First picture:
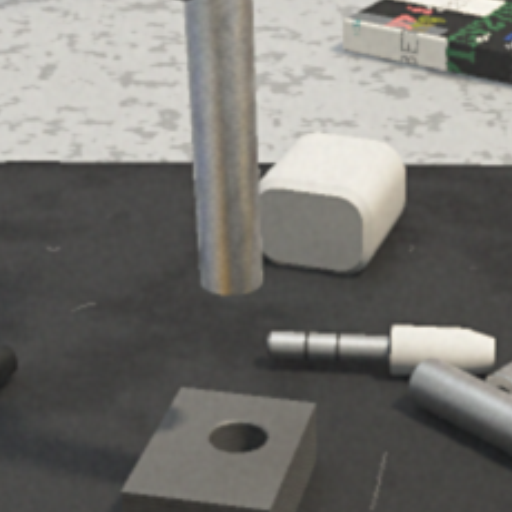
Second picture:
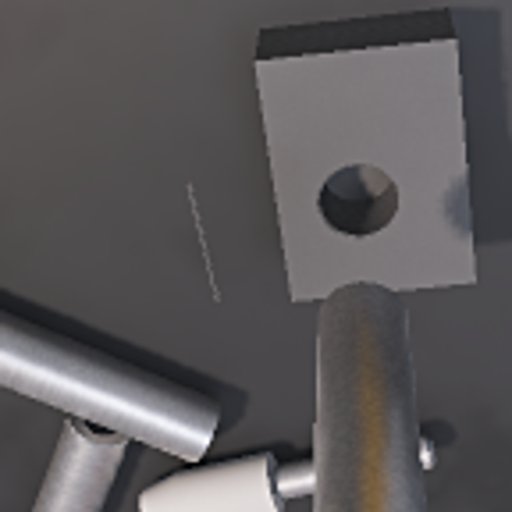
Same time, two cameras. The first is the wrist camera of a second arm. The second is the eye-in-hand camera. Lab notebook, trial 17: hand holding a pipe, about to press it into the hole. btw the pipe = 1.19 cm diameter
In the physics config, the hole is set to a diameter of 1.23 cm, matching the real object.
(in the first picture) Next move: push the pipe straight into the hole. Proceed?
Yes. It's lined up and straight, so guide it straight in.
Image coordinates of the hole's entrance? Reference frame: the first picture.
(238, 436)
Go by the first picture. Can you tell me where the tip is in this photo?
(231, 281)
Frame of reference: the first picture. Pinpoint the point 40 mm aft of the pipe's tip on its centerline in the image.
(221, 70)
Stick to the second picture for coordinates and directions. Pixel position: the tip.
(362, 320)
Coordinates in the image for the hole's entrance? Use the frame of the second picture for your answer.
(359, 202)
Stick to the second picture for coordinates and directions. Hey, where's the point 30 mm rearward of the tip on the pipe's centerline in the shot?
(368, 465)
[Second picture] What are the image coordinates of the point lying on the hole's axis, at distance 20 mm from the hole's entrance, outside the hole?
(361, 265)
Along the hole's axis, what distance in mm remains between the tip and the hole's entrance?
34.9 mm
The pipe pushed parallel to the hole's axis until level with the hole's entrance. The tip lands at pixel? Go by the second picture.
(358, 202)
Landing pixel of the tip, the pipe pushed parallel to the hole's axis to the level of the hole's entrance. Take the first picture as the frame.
(238, 436)
